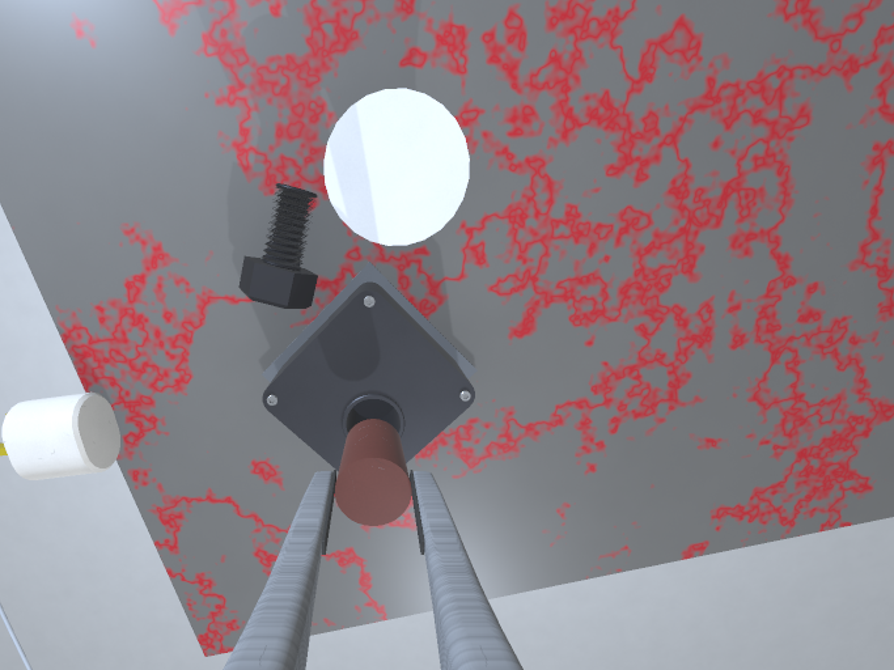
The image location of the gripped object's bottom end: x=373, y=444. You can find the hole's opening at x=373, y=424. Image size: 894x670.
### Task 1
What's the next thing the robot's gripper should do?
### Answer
It's lined up and straight, so slide it straight in.
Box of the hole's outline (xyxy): [346, 398, 400, 449]
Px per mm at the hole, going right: 2.2
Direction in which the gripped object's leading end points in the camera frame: [0.00, -0.26, 0.96]
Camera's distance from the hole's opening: 20.5 cm
